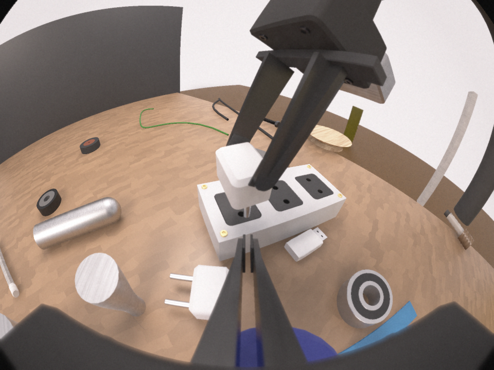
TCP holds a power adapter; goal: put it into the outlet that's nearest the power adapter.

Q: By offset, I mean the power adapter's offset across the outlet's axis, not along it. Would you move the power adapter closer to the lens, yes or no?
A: No
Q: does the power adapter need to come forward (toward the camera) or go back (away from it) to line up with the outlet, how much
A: back, 11.8 mm
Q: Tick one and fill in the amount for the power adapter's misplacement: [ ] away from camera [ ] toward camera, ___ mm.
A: Toward camera, 11.8 mm
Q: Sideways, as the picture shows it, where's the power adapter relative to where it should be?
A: Too far right
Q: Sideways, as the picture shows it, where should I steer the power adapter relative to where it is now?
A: Further left
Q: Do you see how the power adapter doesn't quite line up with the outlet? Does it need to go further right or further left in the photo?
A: It needs to go further left.
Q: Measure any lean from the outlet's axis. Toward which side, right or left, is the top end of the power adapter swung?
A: left
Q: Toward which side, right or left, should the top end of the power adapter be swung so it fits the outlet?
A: right
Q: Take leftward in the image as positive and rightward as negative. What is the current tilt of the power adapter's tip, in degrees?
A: -2°
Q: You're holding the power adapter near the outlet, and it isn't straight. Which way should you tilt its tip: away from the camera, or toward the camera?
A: toward
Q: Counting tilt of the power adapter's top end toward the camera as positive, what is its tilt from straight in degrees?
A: 7°
